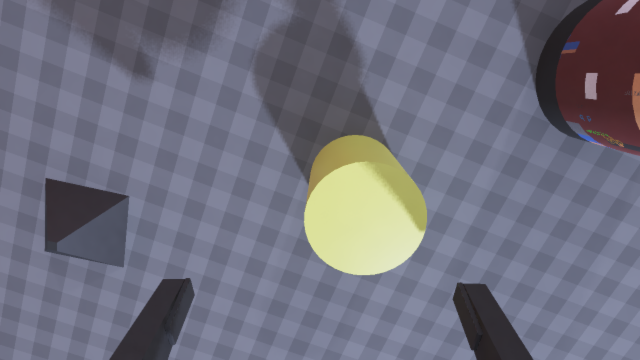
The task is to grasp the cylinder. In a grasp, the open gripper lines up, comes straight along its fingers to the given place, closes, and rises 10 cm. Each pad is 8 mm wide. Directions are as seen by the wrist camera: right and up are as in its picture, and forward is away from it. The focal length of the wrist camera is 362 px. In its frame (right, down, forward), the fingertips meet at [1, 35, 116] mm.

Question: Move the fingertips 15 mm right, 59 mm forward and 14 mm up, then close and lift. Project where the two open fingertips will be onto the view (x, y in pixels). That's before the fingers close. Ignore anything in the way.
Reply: [266, 221] and [439, 224]

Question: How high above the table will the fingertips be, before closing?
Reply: 10 mm

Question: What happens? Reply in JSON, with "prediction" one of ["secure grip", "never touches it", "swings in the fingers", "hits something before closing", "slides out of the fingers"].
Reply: {"prediction": "slides out of the fingers"}

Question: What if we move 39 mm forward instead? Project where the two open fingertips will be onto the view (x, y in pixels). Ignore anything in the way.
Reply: [224, 259] and [420, 262]

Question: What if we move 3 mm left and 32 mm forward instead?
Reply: [213, 263] and [419, 266]

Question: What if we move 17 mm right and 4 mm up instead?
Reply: [246, 274] and [508, 279]

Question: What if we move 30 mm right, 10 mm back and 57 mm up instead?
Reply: [283, 102] and [570, 105]

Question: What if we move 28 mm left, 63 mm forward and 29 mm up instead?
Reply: [180, 190] and [349, 192]

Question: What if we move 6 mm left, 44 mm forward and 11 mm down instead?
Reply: [213, 280] and [402, 283]
